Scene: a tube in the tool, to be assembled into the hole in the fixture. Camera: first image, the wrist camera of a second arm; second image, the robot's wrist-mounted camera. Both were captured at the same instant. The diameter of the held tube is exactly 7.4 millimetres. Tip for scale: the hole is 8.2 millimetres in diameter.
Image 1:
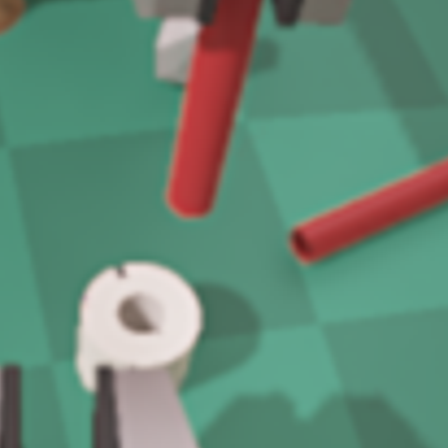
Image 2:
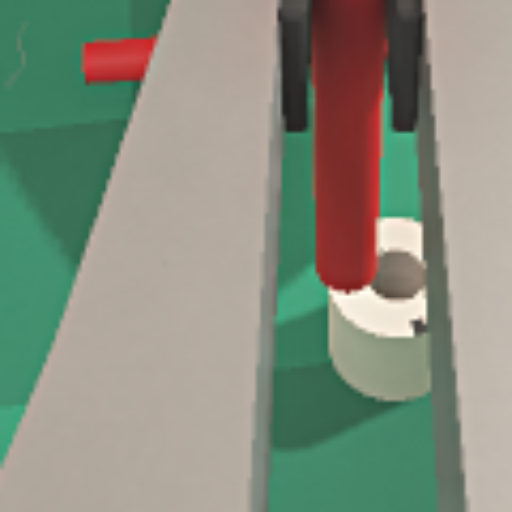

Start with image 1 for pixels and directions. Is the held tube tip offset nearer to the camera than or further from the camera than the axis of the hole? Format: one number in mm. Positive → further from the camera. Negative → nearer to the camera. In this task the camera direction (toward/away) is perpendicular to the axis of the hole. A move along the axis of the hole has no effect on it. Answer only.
12
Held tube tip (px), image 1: (191, 199)
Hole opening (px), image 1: (140, 313)
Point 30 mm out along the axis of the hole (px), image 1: (160, 201)
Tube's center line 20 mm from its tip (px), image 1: (209, 112)
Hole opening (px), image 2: (396, 275)
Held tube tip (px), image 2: (346, 266)
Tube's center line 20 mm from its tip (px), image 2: (347, 162)
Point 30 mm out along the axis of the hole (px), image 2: (404, 133)
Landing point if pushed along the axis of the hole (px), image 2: (345, 342)
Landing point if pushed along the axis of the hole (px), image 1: (178, 261)
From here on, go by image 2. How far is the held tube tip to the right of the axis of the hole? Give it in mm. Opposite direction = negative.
-6
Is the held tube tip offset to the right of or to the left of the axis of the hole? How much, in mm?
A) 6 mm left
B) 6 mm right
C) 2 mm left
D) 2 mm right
A
